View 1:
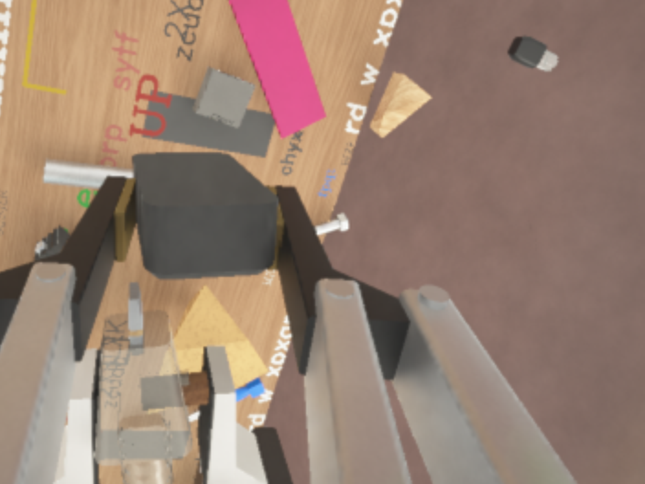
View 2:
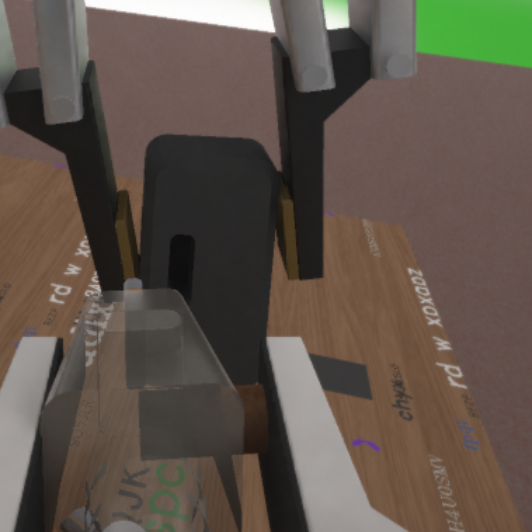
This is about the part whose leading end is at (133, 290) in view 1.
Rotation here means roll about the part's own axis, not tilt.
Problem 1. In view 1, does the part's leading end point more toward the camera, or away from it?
toward
